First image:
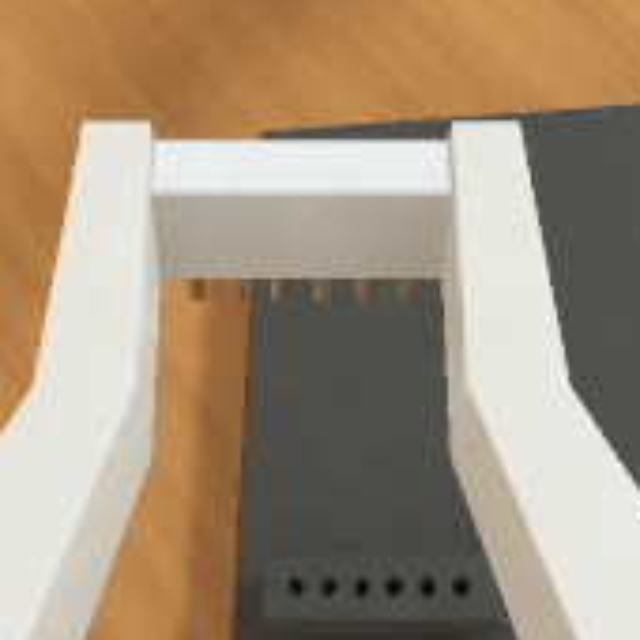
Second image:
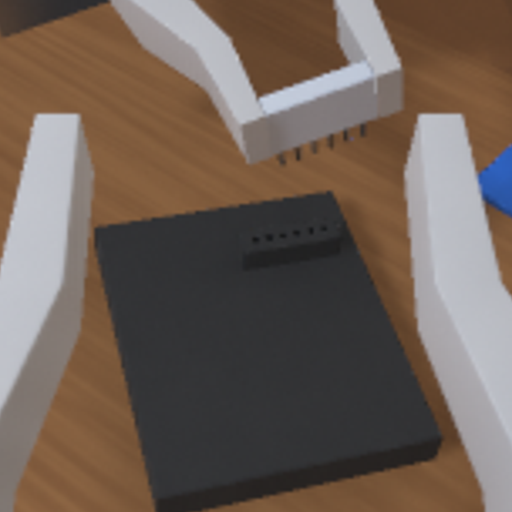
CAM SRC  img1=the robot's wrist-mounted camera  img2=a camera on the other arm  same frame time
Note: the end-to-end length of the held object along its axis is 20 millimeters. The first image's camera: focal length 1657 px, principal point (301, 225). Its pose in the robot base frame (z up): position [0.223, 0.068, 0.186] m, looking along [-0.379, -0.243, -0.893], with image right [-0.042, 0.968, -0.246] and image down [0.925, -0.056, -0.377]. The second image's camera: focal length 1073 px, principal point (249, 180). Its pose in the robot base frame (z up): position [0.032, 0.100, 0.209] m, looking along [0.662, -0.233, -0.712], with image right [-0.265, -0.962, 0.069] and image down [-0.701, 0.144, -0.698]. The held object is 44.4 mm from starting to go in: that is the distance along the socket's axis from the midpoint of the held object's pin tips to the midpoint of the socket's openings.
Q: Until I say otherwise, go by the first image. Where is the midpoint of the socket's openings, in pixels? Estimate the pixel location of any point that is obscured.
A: (376, 586)

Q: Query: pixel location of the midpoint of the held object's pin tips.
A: (301, 294)

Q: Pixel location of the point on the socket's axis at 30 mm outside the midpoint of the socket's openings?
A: (306, 524)

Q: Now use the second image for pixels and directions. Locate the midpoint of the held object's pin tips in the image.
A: (323, 148)

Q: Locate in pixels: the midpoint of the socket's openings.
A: (290, 233)

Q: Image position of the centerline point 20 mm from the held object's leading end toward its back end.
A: (315, 87)

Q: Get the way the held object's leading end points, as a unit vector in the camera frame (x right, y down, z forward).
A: [0.13, 0.54, 0.83]

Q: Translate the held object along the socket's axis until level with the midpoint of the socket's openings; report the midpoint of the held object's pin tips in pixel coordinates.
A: (300, 286)

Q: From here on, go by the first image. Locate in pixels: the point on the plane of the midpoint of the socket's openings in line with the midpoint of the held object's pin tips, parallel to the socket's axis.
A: (403, 435)

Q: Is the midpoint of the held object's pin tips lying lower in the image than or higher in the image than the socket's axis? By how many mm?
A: higher, 15.9 mm

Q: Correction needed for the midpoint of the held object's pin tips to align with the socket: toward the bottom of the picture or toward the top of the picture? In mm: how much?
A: down, 15.9 mm

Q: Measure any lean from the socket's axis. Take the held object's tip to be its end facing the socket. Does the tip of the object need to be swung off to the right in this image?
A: Yes.

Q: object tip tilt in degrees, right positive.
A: -14

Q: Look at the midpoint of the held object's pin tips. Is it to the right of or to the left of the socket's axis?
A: right

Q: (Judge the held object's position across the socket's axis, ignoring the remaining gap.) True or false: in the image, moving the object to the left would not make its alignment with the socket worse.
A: True

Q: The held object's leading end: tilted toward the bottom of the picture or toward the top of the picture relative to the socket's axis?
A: down

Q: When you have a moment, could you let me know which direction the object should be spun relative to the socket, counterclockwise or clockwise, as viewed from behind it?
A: Clockwise

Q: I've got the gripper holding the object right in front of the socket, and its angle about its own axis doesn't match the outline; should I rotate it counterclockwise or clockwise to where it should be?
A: Rotate it 3° clockwise.
